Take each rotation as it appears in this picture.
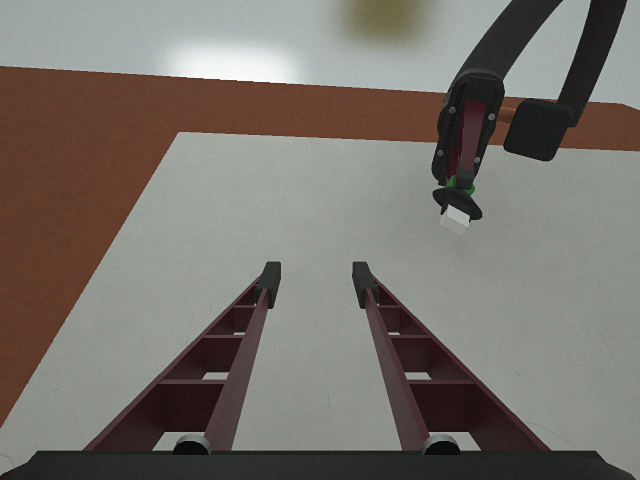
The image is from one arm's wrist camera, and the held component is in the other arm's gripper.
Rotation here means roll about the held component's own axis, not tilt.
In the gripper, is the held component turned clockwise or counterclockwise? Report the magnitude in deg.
Clockwise, 17°

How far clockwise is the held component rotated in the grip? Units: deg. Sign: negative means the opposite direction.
17
